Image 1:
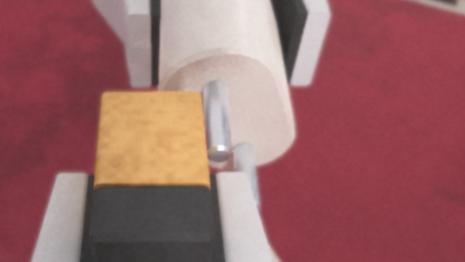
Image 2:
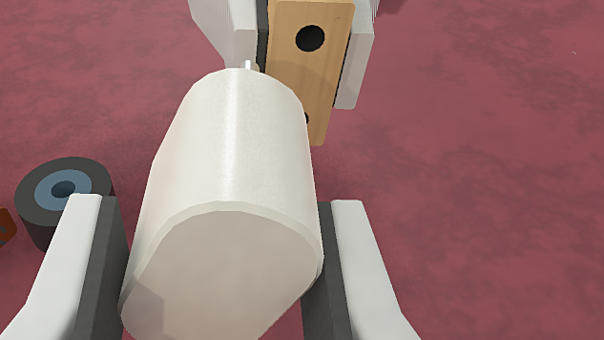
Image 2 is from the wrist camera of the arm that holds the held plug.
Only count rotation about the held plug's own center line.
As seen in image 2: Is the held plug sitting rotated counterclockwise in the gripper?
no
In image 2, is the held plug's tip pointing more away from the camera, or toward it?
away
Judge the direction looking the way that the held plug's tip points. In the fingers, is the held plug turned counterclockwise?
no
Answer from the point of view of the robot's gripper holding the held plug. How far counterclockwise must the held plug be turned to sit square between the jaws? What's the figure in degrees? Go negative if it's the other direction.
24
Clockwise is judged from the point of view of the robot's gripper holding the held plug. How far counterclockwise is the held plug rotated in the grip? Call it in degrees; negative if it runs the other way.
-24
